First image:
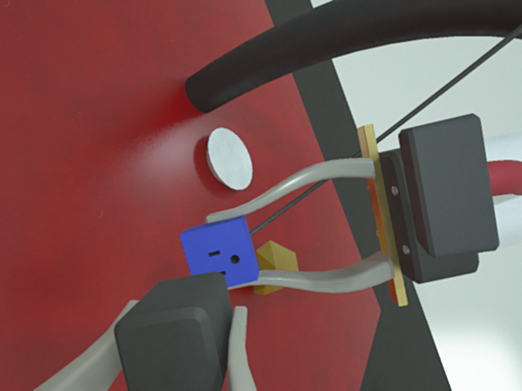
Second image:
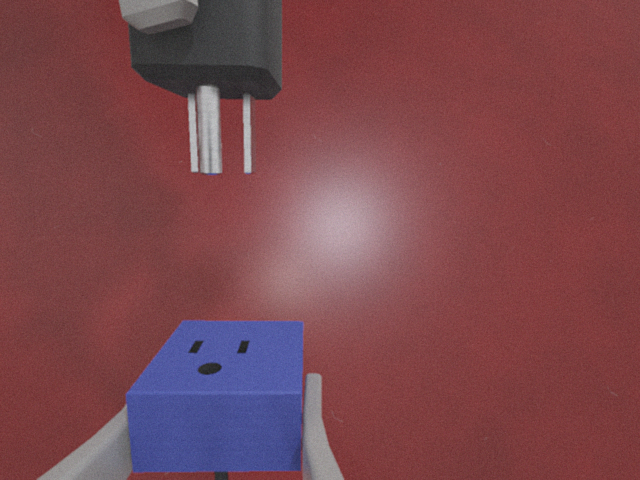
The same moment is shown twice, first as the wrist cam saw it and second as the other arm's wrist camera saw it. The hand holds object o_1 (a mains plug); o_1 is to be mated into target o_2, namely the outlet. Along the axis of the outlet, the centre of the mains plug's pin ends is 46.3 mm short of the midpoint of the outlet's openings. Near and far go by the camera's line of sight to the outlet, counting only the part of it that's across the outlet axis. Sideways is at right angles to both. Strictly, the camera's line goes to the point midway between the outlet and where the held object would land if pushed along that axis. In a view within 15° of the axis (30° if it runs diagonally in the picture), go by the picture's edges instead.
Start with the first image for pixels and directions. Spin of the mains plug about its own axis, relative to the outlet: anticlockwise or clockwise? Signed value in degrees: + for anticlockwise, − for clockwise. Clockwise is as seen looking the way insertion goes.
-4

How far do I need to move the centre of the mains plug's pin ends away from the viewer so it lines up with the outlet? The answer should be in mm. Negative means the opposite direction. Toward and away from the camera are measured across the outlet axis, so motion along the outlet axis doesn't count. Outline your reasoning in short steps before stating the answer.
The first image: tip at (206, 288), outlet at (225, 261)
The second image: tip at (218, 173), outlet at (215, 356)
Let g be the gap along the axis, d the offset away from the first image's camera, and s the offset to the right in the first image
s ≈ -1.6 mm
In the first image it looks 13.9 mm out along the axis: 0.34 g + 0.94 d + 0.01 s = 13.9
In the second image it looks 40.5 mm out along the axis: 0.88 g + 0.4 d - 0.25 s = 40.5
Solving: g = 46.5 mm, d = -2.0 mm
Final answer: +2.0
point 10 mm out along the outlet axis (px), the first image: (222, 267)
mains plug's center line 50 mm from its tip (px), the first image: (167, 359)
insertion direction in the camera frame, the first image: [0.05, -0.09, 0.99]
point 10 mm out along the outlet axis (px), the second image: (214, 319)
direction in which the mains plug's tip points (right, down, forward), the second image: [-0.02, 0.98, 0.20]
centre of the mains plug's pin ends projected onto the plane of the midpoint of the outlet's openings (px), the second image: (224, 356)
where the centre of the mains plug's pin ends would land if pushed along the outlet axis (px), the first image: (224, 257)
